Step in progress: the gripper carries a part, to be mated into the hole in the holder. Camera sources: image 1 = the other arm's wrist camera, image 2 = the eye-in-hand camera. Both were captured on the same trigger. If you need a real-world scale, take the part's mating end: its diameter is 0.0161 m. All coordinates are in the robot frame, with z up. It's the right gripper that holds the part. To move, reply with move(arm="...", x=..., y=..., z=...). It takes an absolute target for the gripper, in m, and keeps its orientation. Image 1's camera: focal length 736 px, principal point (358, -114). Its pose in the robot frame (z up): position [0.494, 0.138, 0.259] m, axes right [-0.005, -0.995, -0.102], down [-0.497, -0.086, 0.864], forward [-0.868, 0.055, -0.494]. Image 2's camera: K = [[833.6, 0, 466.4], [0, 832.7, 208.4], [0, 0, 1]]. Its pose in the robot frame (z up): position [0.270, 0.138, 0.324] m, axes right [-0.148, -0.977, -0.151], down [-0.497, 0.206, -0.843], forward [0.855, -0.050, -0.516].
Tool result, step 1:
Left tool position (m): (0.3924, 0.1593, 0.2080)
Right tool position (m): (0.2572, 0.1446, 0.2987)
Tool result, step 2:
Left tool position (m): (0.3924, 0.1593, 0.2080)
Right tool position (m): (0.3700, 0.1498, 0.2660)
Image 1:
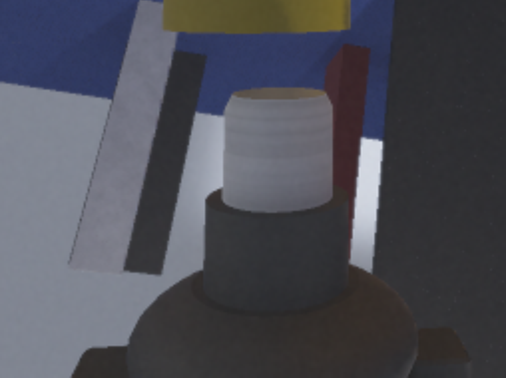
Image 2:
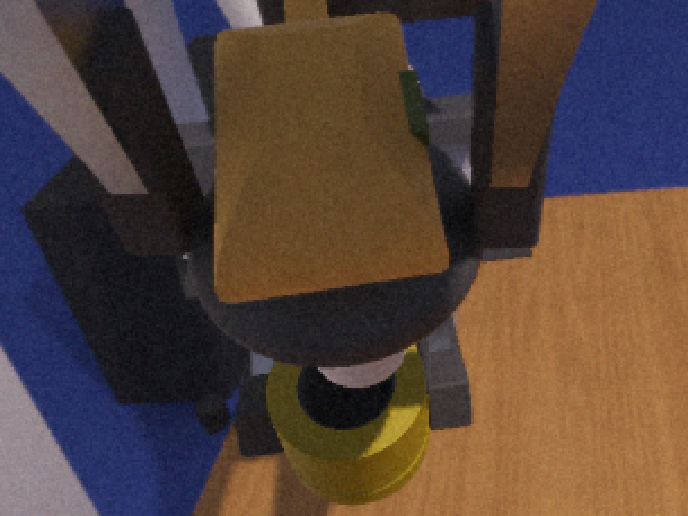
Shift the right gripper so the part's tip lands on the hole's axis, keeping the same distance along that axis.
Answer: move(arm="right", x=0.3690, y=0.1534, z=0.2660)

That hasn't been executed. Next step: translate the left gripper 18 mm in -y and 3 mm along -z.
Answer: move(arm="left", x=0.3924, y=0.1413, z=0.2050)
